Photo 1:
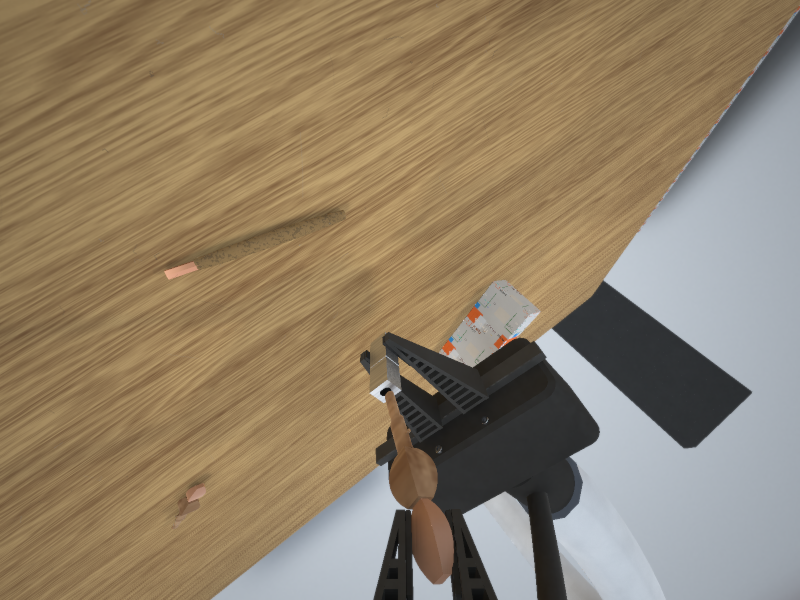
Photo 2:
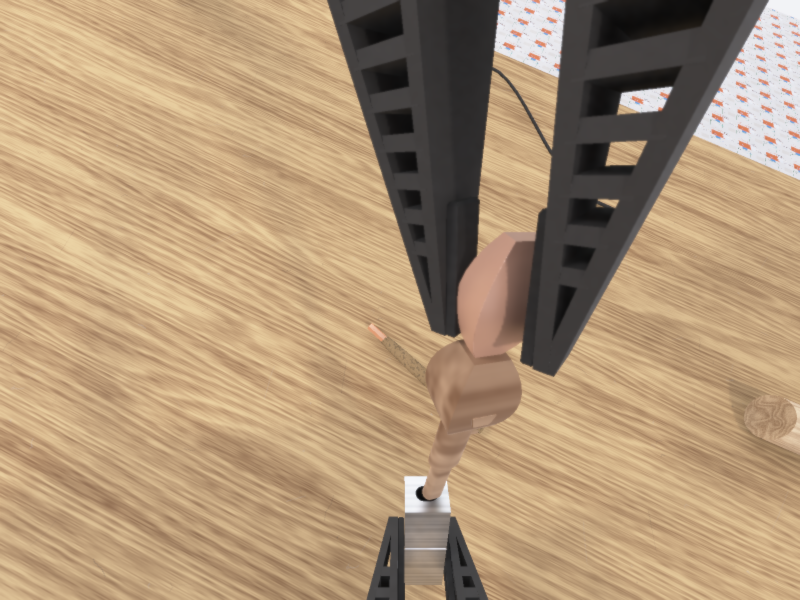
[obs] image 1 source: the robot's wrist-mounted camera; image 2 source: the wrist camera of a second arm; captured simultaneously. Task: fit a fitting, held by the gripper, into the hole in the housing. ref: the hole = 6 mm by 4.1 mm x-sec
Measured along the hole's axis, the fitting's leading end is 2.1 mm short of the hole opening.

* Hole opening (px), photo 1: x=385, y=391
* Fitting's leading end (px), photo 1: x=389, y=394
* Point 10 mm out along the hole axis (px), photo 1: x=386, y=408
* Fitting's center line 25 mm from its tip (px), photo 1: x=401, y=439
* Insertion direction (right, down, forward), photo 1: [-0.07, -0.49, 0.87]
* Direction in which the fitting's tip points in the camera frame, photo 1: [-0.24, -0.47, 0.85]
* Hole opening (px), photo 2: x=426, y=493
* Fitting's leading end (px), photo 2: x=431, y=492
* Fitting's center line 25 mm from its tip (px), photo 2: x=452, y=436
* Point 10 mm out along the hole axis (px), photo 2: x=428, y=469
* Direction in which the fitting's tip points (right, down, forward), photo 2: [-0.12, 0.82, 0.56]
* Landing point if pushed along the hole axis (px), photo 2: x=431, y=497
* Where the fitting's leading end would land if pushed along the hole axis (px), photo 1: x=388, y=391
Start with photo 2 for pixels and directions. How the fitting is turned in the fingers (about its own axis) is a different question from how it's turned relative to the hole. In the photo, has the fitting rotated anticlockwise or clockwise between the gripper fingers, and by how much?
It has rotated 31° clockwise between the fingers.
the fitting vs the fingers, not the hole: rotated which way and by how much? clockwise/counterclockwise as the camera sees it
clockwise, 31°
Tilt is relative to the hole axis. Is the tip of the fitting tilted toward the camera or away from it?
away
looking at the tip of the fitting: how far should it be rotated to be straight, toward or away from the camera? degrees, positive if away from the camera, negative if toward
-5°
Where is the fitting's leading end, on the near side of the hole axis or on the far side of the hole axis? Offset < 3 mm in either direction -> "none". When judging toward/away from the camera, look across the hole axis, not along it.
none
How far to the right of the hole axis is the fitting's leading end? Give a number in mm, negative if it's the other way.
1.4
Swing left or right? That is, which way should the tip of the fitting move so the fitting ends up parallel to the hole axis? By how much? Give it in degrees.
8° right
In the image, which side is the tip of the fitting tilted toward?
Left
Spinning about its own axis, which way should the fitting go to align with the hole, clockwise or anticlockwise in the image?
It should go clockwise.
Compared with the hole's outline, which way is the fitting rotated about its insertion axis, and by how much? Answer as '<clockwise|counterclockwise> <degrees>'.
counterclockwise 18
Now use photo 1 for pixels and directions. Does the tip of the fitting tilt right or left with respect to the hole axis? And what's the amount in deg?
10° left
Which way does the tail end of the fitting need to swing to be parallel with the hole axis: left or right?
Left
